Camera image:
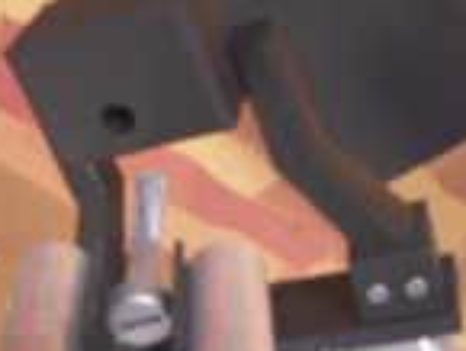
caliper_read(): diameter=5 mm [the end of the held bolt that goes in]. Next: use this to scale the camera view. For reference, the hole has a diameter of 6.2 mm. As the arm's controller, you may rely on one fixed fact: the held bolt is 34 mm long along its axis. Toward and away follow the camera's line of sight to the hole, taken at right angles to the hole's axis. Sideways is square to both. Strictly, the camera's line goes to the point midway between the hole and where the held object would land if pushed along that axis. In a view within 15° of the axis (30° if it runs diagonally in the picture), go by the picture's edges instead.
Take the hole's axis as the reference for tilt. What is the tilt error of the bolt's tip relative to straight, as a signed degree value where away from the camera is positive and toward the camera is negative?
+4°

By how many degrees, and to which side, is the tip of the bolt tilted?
9° to the left

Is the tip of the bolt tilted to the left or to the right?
The tip is tilted to the left.

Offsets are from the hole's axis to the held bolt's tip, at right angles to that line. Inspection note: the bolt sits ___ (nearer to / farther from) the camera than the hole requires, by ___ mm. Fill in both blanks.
Farther from, 7.0 mm

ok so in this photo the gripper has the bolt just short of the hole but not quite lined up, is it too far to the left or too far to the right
too far to the right

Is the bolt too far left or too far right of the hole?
right
